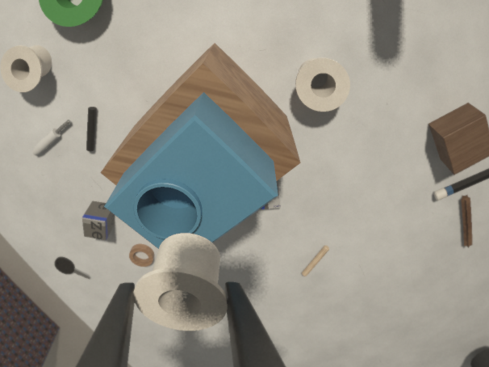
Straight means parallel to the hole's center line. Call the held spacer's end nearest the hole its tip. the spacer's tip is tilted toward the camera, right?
yes

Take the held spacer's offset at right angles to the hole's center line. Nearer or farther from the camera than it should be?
farther

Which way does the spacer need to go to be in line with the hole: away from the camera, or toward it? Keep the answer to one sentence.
It needs to go toward the camera.

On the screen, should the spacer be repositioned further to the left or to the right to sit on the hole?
It should be repositioned further to the left.
